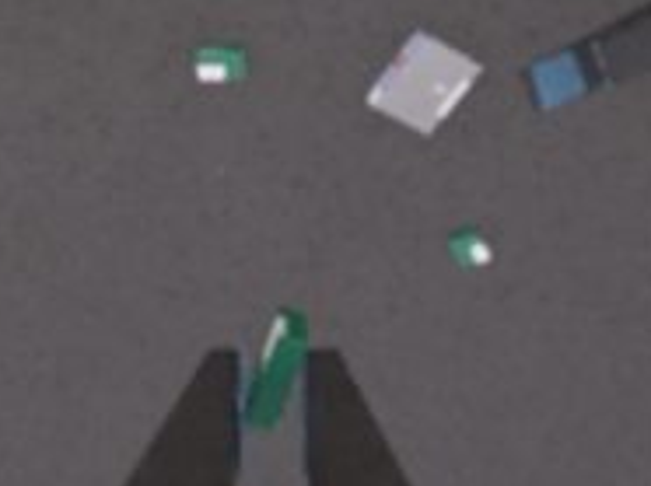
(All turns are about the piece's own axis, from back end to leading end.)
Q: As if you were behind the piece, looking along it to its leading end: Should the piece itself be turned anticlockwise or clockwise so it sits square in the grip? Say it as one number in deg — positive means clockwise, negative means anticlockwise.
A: -20
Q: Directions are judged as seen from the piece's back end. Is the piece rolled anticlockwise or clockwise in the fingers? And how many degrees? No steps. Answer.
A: Clockwise, 20°
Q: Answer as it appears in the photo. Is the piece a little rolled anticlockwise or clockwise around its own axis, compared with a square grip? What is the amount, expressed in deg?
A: Clockwise, 20°
